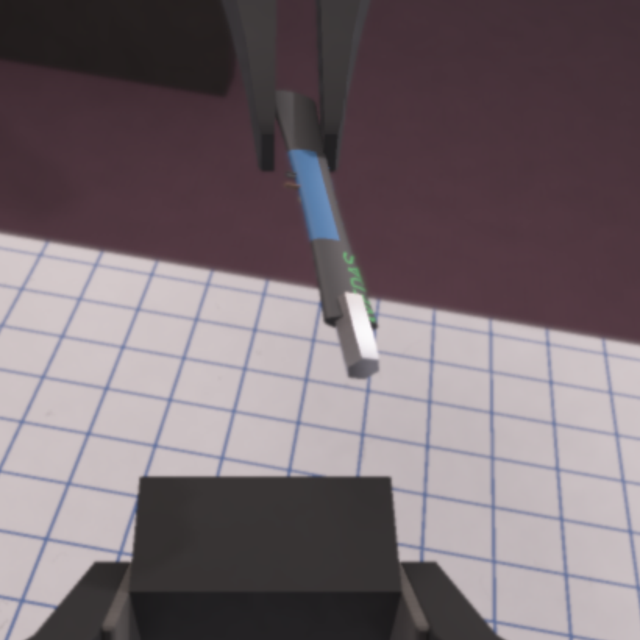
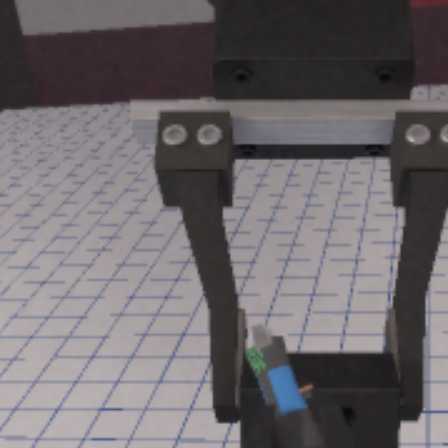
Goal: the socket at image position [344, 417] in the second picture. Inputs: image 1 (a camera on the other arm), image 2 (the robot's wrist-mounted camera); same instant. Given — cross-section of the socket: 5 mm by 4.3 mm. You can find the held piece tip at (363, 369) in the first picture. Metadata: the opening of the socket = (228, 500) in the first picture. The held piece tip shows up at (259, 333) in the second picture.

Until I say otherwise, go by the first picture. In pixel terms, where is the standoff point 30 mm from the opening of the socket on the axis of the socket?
(233, 327)
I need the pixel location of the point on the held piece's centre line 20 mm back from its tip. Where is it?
(329, 239)
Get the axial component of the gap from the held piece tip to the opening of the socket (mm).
5
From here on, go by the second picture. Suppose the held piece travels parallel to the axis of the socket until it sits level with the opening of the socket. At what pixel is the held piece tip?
(260, 322)
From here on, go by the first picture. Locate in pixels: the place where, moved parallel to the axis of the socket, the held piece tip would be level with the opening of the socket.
(365, 401)
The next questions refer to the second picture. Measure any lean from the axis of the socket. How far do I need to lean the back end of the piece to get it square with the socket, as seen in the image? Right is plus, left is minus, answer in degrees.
-9°
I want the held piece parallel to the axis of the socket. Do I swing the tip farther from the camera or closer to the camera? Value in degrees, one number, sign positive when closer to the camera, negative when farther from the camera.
5
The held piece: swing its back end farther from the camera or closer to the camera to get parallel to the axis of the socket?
farther
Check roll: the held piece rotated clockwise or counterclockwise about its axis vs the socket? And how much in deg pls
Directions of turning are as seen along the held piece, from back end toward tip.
22 degrees counterclockwise
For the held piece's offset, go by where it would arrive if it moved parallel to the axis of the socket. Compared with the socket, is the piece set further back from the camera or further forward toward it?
Further forward
